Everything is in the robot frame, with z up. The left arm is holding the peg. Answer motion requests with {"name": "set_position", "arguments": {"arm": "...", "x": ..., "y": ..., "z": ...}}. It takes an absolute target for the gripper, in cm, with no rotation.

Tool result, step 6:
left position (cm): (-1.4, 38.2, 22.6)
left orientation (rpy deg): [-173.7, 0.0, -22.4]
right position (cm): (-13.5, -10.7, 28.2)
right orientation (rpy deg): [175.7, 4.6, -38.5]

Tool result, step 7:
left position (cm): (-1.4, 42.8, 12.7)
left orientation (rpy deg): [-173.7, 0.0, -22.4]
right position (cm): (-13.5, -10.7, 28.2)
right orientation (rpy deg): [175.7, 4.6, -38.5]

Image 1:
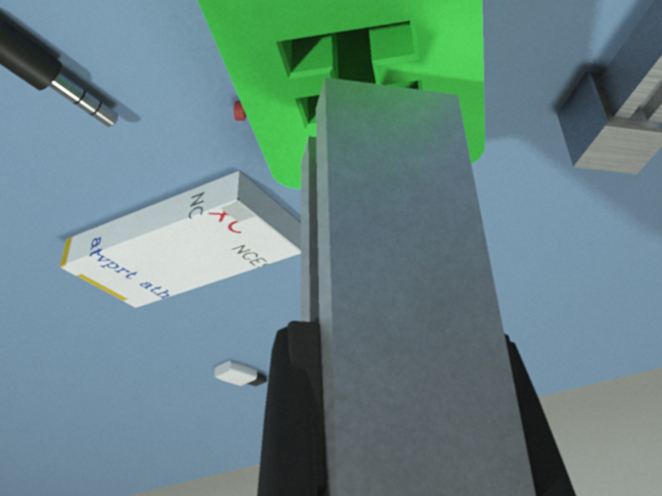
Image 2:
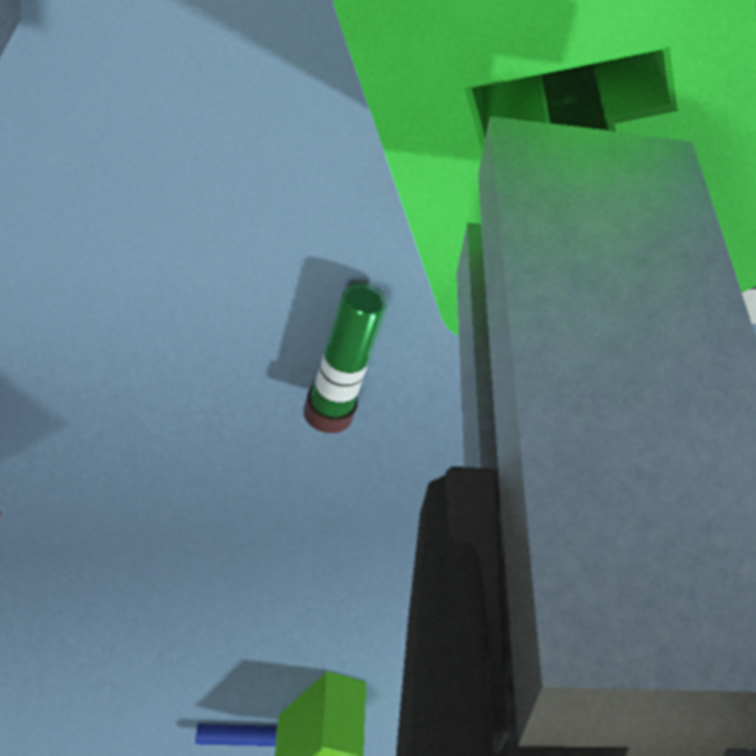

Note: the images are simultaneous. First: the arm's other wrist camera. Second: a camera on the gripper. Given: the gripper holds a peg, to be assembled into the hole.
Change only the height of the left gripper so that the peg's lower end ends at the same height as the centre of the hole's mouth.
{"name": "set_position", "arguments": {"arm": "left", "x": -1.4, "y": 42.8, "z": 11.0}}

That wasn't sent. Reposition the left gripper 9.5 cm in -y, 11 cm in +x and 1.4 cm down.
{"name": "set_position", "arguments": {"arm": "left", "x": 9.6, "y": 33.3, "z": 11.3}}
